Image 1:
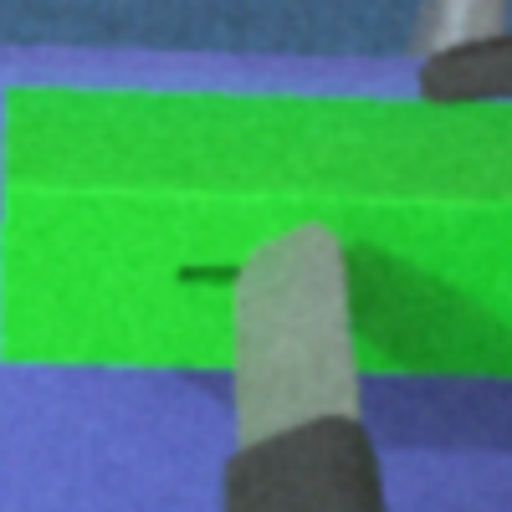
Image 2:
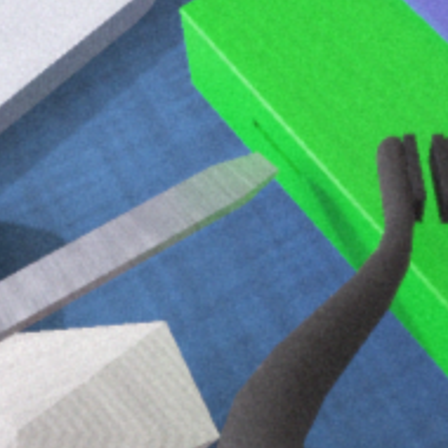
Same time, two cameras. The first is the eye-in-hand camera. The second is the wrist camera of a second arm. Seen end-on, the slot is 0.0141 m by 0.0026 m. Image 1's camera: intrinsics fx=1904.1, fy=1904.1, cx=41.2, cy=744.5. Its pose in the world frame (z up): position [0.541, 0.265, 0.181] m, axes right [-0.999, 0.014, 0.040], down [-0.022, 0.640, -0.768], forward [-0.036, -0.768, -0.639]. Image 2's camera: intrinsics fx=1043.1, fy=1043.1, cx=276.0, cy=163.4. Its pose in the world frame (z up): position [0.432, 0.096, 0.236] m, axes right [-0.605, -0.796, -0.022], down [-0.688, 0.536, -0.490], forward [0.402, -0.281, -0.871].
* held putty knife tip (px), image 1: (286, 237)
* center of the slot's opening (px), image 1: (232, 276)
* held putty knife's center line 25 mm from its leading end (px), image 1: (292, 332)
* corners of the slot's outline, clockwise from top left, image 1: (178, 265), (289, 268), (286, 287), (176, 284)
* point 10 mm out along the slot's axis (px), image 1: (240, 313)
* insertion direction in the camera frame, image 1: [-0.01, -0.64, 0.77]
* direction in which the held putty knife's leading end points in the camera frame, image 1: [0.07, -0.63, 0.77]
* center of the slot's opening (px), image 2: (276, 147)
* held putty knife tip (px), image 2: (268, 162)
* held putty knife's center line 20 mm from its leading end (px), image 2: (166, 218)
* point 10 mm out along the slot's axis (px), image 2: (232, 177)
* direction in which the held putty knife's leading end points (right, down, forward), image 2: [0.85, -0.47, 0.25]
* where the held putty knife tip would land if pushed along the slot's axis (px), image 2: (294, 145)
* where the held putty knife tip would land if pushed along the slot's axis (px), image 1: (281, 218)

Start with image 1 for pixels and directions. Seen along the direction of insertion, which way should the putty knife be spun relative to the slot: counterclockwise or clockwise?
It should be spun clockwise.

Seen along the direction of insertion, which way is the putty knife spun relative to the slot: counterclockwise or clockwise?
It's spun counterclockwise.

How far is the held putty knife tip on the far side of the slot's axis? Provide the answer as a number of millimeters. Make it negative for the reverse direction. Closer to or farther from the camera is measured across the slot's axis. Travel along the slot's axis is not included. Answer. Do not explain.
-6.0

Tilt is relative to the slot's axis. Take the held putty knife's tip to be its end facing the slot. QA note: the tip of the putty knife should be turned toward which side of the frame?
Left

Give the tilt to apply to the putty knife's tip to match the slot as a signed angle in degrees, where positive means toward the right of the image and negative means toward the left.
-5°

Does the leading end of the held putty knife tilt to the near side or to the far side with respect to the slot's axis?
far side

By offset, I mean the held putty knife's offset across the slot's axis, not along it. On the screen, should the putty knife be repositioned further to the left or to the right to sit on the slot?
It should be repositioned further to the left.

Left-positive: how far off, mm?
-7.5 mm
